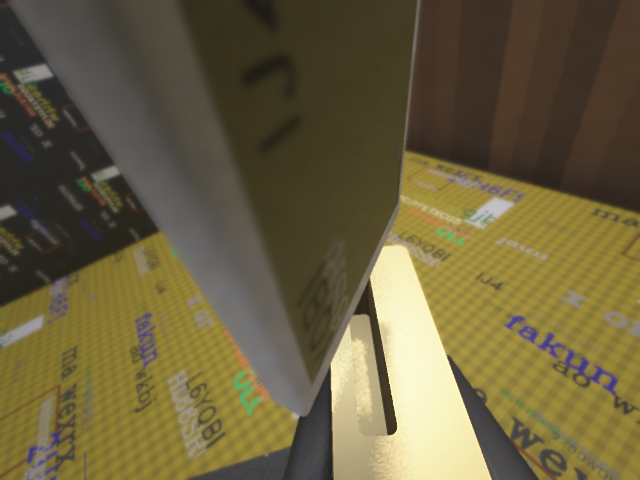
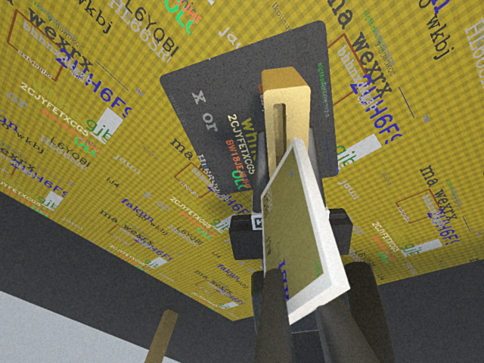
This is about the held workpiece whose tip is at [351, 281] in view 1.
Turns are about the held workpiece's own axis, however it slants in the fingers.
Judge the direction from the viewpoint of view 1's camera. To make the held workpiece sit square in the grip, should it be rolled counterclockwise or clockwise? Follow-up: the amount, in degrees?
26.2 deg counterclockwise

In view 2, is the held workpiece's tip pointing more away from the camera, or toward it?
away

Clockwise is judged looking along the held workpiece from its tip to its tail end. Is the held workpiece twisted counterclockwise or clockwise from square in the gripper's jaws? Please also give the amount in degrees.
26.2 deg counterclockwise

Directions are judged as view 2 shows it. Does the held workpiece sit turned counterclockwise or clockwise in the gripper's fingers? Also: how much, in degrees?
26.2 deg clockwise
